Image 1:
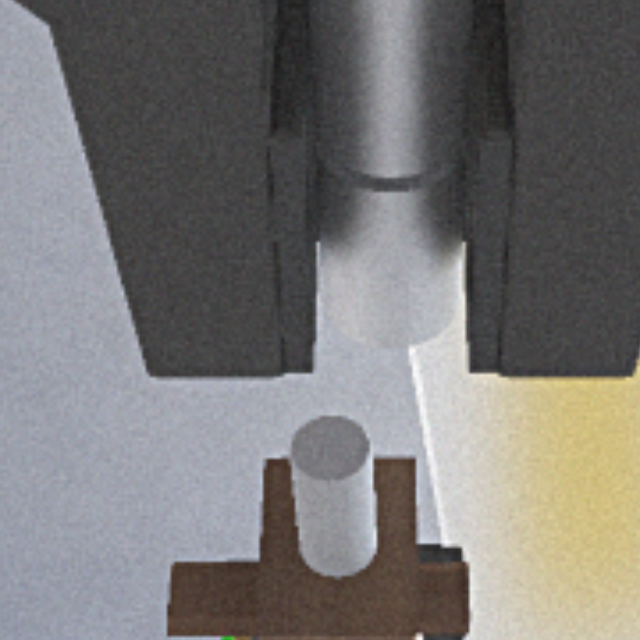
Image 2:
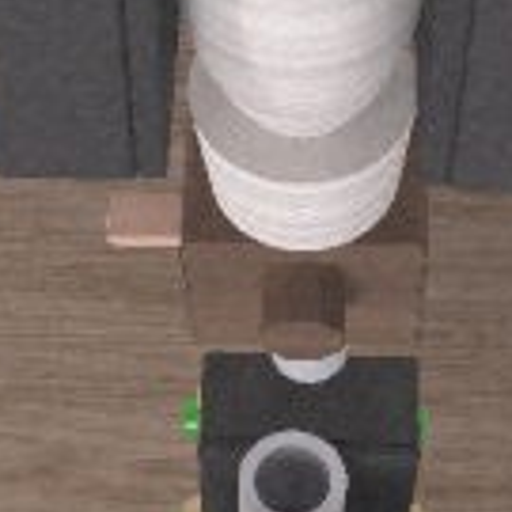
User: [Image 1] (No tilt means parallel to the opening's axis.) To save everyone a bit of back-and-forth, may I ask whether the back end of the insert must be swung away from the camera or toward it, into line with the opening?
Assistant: Toward
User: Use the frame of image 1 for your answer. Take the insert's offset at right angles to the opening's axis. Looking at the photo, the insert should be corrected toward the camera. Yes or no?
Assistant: No
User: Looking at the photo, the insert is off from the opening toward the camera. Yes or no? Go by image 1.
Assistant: Yes
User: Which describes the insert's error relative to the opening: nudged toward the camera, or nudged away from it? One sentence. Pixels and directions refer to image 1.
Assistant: It's nudged toward the camera.
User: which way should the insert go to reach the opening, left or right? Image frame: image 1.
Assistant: right
